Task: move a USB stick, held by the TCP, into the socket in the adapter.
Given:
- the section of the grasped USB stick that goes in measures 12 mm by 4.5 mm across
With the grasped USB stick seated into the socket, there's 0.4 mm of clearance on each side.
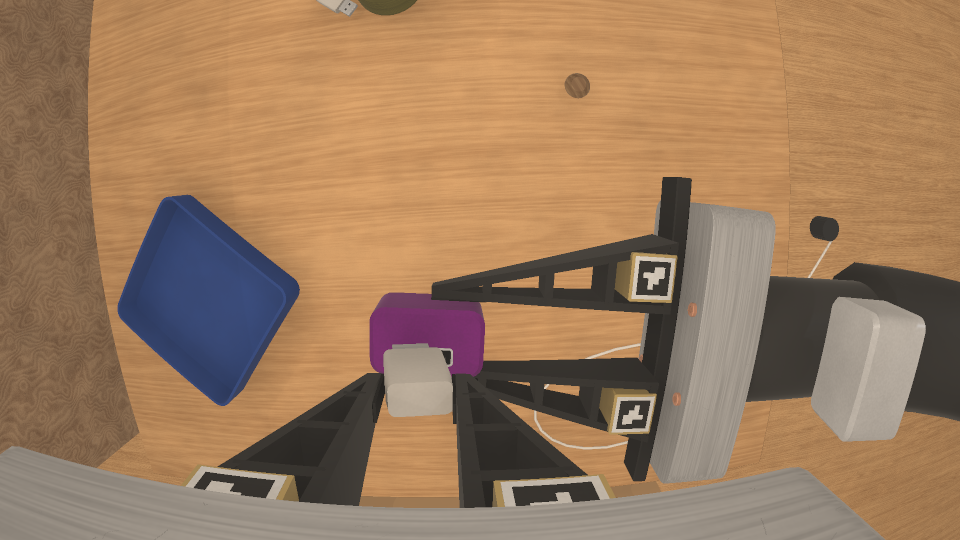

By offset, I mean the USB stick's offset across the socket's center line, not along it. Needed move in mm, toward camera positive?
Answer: -2.0 mm
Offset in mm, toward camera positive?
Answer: 2.0 mm
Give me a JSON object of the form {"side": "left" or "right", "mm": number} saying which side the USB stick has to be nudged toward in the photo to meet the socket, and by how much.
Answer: {"side": "right", "mm": 7.7}
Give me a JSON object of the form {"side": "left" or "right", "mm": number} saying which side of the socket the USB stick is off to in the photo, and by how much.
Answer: {"side": "left", "mm": 7.7}
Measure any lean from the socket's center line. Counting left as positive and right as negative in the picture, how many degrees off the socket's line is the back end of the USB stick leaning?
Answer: -9°
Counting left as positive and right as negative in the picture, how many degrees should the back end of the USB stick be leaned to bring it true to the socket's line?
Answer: 9°
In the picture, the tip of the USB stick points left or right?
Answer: left
